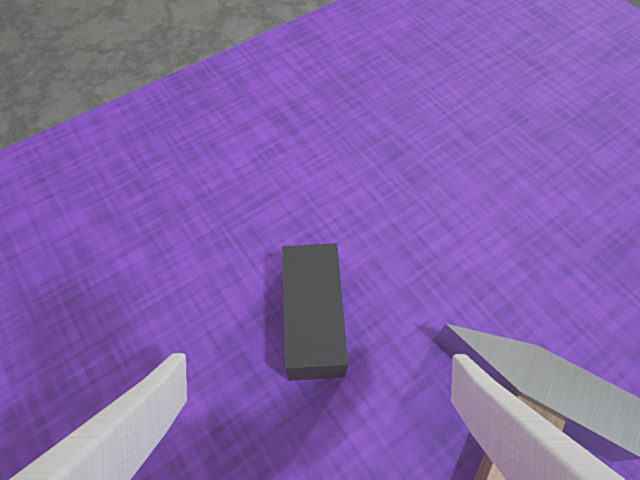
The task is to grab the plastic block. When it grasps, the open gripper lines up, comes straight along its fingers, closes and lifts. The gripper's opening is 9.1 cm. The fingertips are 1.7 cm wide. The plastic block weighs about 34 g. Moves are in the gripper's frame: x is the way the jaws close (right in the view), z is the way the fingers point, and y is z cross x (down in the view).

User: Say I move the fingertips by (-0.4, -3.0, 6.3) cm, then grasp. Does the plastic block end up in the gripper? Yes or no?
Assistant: Yes
